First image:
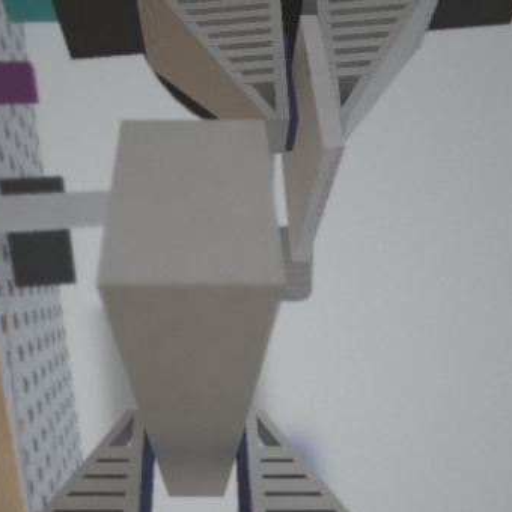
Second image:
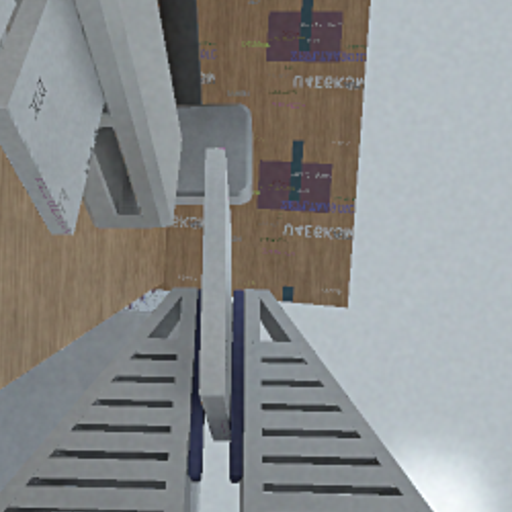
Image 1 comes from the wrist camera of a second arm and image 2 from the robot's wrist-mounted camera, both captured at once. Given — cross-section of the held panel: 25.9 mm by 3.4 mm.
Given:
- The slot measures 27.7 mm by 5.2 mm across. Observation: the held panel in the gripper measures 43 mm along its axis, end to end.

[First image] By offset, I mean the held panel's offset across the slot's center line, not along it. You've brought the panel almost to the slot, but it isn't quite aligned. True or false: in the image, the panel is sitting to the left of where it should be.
False
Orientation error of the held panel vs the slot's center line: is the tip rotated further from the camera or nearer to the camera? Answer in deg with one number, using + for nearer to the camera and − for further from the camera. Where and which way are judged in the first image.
0
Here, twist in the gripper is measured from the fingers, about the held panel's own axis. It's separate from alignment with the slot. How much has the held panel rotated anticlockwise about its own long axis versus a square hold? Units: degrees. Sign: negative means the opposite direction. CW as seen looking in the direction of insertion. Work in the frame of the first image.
4
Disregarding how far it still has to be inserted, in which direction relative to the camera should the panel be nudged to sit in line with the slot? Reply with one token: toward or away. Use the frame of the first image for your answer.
toward
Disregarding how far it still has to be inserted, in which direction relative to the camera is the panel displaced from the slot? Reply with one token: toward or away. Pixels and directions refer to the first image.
away
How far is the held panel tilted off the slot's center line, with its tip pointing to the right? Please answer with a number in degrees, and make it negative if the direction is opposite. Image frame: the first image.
-2
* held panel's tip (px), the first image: [314, 214]
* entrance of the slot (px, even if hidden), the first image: [197, 228]
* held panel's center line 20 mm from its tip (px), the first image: [304, 145]
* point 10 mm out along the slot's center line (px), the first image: [197, 190]
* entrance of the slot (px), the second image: [115, 177]
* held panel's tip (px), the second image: [219, 191]
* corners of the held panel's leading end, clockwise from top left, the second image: [205, 147], [224, 146], [231, 227], [215, 228]
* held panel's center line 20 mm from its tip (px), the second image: [219, 282]
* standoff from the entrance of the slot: 4.5 mm
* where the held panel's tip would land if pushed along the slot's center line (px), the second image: [220, 173]
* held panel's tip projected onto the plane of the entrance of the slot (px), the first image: [317, 231]
